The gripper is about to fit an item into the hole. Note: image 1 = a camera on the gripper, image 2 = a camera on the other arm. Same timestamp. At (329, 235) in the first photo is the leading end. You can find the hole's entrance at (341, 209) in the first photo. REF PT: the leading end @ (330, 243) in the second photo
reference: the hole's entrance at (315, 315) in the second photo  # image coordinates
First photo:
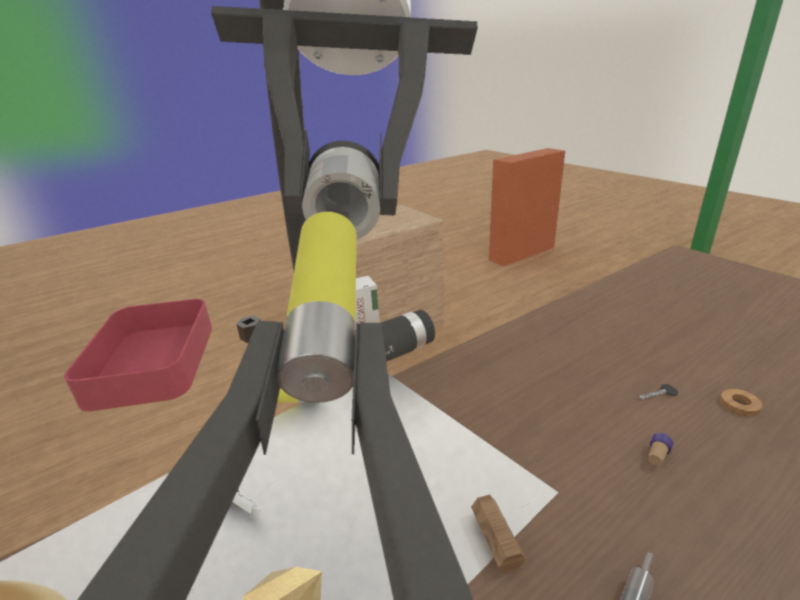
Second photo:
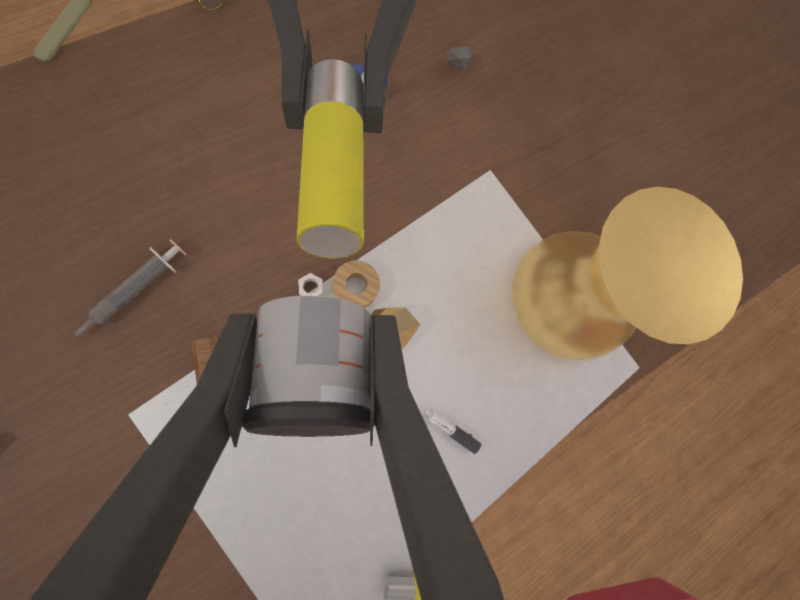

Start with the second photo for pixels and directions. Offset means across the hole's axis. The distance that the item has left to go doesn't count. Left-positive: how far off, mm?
-3 mm

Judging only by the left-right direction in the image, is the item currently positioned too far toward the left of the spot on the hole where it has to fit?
No

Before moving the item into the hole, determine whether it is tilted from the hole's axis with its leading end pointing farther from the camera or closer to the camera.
Closer

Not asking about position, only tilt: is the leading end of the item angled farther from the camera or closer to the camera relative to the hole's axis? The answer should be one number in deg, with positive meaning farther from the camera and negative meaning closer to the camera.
-3

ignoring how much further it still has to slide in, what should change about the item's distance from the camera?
make it farther

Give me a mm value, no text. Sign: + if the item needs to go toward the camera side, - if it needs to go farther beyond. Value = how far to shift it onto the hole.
-2

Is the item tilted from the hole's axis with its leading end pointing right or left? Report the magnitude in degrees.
1 deg right

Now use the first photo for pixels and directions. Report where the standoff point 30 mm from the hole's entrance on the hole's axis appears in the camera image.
(337, 246)

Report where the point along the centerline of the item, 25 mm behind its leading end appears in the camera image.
(325, 276)

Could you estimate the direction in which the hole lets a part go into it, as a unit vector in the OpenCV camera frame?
[-0.05, -0.63, 0.77]

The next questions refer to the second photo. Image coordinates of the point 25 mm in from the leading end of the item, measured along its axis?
(332, 179)

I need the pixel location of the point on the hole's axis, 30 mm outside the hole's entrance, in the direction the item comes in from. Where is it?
(320, 228)

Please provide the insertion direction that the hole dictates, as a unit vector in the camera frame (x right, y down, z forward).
[0.02, 0.93, -0.36]

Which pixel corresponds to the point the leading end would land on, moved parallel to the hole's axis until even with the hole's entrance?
(327, 314)

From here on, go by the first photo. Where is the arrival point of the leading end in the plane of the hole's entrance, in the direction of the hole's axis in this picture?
(332, 205)
